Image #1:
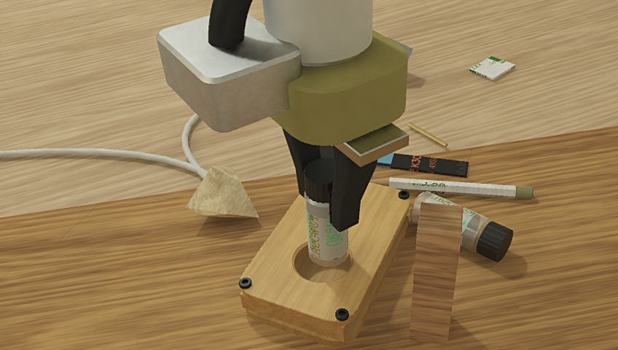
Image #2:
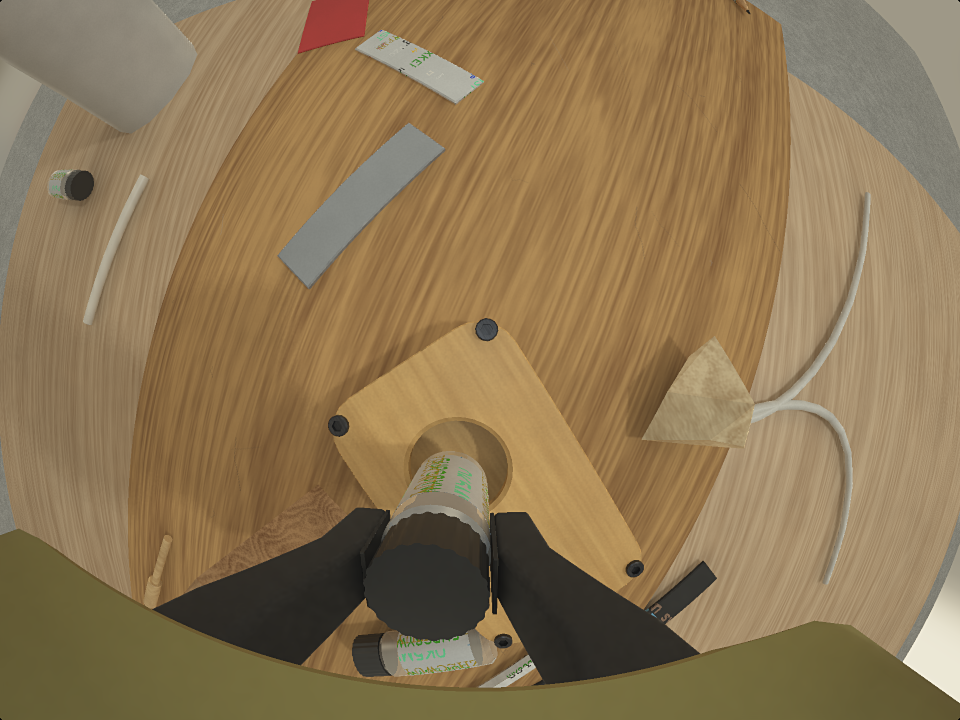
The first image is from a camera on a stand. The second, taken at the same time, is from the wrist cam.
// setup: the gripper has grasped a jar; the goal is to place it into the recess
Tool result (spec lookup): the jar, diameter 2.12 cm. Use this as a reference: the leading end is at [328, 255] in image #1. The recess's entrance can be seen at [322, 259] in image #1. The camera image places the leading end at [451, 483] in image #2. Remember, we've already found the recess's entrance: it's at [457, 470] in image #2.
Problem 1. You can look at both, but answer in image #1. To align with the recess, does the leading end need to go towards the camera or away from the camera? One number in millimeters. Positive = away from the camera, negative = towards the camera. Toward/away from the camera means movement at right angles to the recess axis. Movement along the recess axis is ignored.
-0.1
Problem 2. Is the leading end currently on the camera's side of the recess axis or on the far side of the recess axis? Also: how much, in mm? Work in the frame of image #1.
far side, 0.1 mm
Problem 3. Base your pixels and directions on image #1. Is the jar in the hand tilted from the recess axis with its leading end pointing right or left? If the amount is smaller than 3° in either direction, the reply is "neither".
neither
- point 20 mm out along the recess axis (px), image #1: [320, 232]
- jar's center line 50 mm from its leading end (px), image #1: [325, 181]
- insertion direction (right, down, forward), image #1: [0.06, 0.79, 0.62]
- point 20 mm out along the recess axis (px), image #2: [453, 493]
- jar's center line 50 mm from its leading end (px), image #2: [430, 574]
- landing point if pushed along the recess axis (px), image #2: [452, 480]
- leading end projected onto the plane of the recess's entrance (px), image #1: [329, 259]
